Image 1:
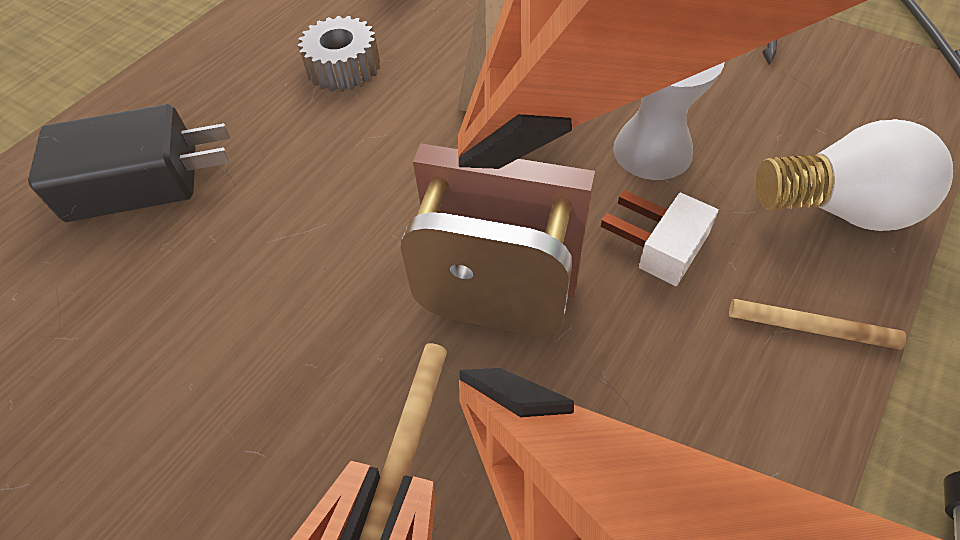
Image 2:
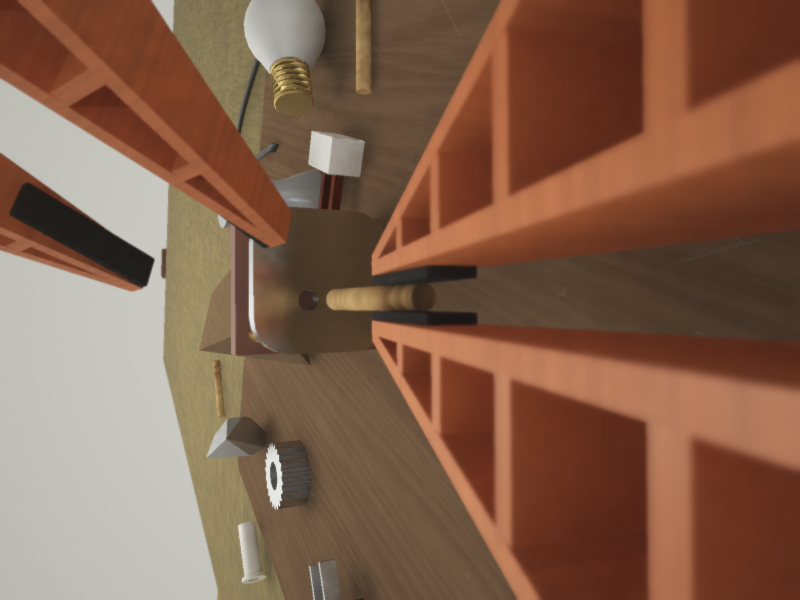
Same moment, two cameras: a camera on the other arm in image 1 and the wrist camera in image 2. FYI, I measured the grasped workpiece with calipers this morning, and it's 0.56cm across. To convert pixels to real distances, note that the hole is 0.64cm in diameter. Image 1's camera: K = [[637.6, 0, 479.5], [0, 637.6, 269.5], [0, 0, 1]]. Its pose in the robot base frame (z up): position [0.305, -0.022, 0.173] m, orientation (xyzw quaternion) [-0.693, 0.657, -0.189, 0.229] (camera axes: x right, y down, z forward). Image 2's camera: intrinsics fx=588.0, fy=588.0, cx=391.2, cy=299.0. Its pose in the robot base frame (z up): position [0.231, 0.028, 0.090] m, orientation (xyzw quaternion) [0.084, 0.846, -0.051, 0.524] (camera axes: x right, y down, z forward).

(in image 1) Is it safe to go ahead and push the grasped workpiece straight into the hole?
Yes. It's lined up and straight, so push it straight in.
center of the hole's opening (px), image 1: (461, 271)
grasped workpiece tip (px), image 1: (436, 349)
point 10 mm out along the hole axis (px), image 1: (451, 303)
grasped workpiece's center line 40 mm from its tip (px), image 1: (382, 513)
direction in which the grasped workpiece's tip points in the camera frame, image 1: [0.25, -0.80, 0.54]
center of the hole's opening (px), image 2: (308, 300)
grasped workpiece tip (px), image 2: (336, 299)
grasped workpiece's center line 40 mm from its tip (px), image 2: (405, 297)
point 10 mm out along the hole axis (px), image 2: (319, 300)
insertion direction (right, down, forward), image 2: [-0.45, 0.01, 0.90]
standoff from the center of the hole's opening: 23.6 mm
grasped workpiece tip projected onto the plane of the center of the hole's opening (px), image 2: (308, 300)
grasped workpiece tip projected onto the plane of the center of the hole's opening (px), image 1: (461, 271)

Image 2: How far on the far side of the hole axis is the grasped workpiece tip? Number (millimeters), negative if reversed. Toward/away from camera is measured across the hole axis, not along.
-0.1
